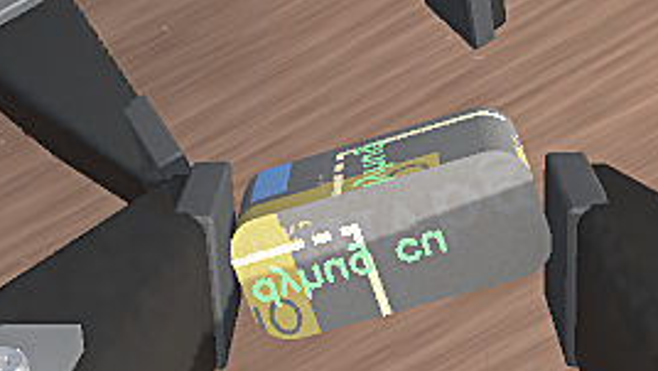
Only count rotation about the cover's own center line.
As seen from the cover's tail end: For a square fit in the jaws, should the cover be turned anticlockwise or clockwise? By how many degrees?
16 degrees clockwise
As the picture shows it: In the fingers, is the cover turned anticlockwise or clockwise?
Anticlockwise
